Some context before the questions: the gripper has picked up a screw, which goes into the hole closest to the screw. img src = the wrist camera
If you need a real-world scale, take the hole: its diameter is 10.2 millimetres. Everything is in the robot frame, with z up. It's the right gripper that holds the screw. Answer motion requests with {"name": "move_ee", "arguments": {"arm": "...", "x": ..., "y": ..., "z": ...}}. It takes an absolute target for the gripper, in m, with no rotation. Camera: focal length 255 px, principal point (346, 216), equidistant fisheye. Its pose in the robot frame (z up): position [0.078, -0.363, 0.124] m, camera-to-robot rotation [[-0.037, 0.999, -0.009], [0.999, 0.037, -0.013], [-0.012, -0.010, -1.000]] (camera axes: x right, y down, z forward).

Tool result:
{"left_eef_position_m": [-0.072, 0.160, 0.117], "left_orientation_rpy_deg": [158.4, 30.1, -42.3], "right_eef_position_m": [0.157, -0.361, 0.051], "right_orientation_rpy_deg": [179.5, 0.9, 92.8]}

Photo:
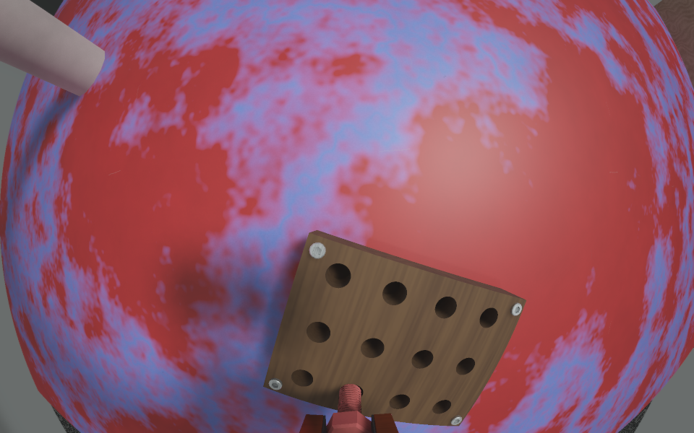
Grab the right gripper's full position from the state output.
[0.157, -0.361, 0.051]

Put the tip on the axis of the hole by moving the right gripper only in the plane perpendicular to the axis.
{"name": "move_ee", "arguments": {"arm": "right", "x": 0.158, "y": -0.360, "z": 0.051}}

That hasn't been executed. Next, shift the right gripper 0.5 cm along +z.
{"name": "move_ee", "arguments": {"arm": "right", "x": 0.157, "y": -0.361, "z": 0.056}}
